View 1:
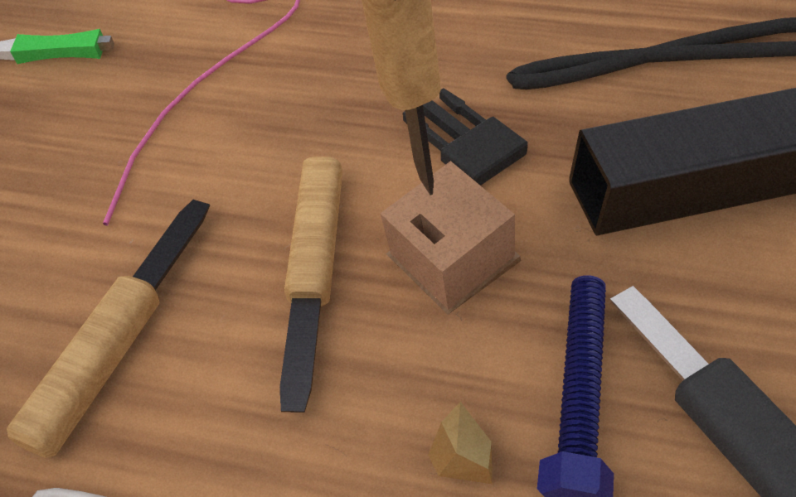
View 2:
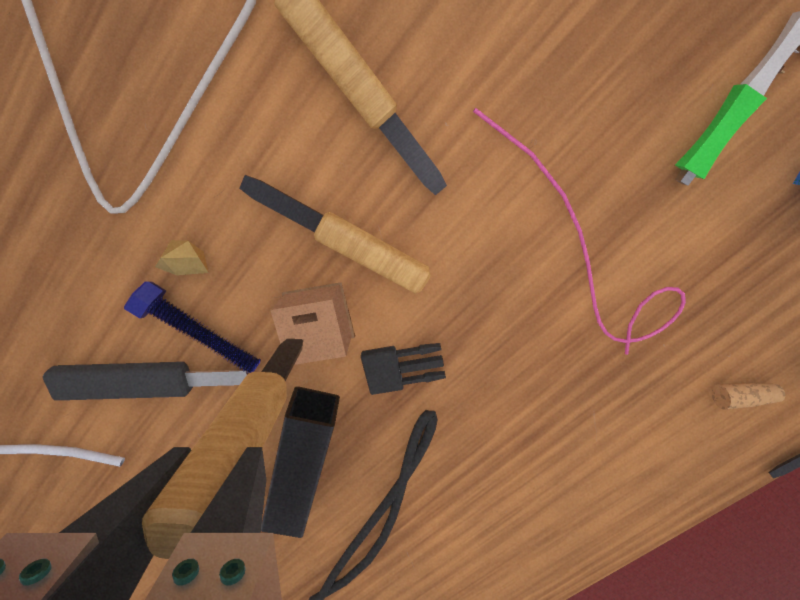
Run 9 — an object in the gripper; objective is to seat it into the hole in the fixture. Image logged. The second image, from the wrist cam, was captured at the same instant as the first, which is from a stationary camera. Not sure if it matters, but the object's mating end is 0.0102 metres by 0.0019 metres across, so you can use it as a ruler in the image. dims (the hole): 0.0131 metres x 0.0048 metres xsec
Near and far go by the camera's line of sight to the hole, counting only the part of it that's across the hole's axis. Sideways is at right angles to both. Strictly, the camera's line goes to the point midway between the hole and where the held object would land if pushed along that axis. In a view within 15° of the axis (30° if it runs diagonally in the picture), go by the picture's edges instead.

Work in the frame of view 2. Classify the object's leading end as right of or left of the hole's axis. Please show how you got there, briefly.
Tip at [295, 339], hole at [304, 318]
Gap along the axis ≈ 21.6 mm
Pushed straight in, it lands at [305, 322]
Its miss has a component of 2.7 px right
Scale that way ≈ 1.94 px/mm
Offset = 2.7 / 1.94 = 1.4 mm
Answer: Right
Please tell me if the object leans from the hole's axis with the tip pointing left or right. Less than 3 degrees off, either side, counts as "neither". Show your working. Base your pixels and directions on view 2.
Tip at [295, 339]
50 mm back along its center line: [260, 398]
If it were straight, that would be at [260, 398]
The difference has a component of 0.2 px left
At about 2.87 px/mm, that's 0.2 / 2.87 = 0.1 mm
Its rear end leans asin(0.1 / 50) = 0° that way
Answer: neither
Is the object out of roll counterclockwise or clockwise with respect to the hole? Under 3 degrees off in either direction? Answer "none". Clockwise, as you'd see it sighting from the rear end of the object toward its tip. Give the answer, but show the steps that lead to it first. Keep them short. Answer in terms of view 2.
Across its tip, its midline runs from [287, 339] to [303, 340]
Matched to the hole, that would run from [287, 340] to [303, 338]
So it's rolled about 14° clockwise
Answer: Clockwise
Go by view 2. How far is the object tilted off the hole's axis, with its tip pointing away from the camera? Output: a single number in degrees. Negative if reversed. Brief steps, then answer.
Tip at [295, 339]
50 mm back along its center line: [260, 398]
If it were straight, that would be at [260, 398]
The difference has a component of 0.2 px away from the camera
At about 2.42 px/mm, that's 0.2 / 2.42 = 0.1 mm
Its rear end leans asin(0.1 / 50) = 0° that way
Answer: 0
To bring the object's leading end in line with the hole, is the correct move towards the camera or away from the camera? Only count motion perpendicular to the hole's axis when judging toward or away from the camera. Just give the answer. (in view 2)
Towards
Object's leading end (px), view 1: [426, 186]
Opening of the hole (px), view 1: [427, 228]
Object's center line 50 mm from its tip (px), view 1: [407, 70]
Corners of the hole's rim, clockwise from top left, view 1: [409, 221], [420, 213], [445, 235], [434, 244]
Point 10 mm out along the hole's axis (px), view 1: [424, 211]
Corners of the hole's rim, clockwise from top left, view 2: [291, 316], [315, 312], [318, 320], [293, 324]
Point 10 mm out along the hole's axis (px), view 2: [300, 325]
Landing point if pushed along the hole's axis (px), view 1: [432, 225]
